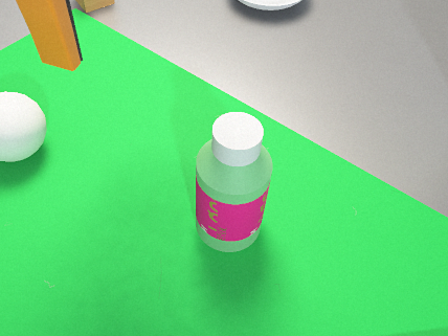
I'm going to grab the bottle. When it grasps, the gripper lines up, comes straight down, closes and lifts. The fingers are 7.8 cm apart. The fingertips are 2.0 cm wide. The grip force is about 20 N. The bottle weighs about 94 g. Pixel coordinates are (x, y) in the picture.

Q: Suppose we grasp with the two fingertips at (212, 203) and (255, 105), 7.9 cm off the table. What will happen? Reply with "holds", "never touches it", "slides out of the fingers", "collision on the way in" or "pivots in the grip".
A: holds
